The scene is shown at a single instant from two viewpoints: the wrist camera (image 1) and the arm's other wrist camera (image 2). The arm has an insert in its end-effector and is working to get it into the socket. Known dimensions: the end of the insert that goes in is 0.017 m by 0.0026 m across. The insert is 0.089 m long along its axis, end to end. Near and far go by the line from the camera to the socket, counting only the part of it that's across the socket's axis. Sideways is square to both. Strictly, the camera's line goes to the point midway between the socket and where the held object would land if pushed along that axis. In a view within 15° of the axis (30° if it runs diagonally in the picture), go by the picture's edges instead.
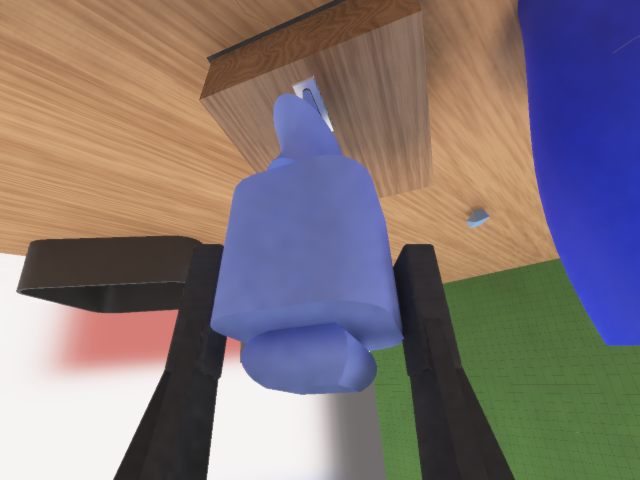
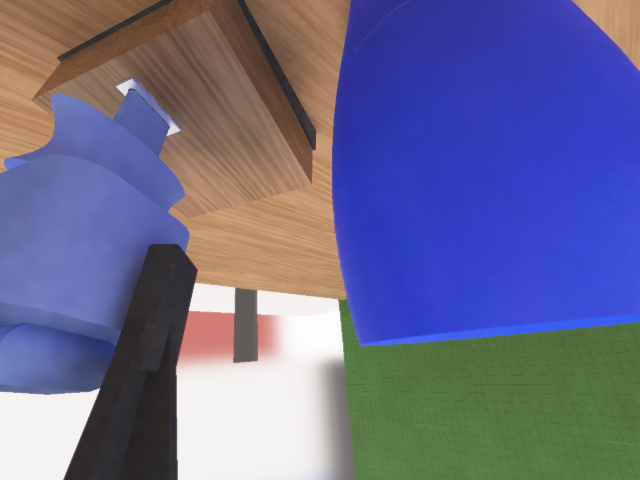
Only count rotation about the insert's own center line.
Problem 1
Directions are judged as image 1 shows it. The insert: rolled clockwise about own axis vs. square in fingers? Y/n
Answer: No
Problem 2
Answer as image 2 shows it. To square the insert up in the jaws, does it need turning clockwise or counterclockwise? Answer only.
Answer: Clockwise
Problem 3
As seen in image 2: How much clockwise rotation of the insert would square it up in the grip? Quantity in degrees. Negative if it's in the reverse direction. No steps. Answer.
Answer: 21
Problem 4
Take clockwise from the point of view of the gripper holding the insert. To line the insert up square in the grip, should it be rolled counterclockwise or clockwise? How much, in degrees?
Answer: Clockwise, 21 degrees
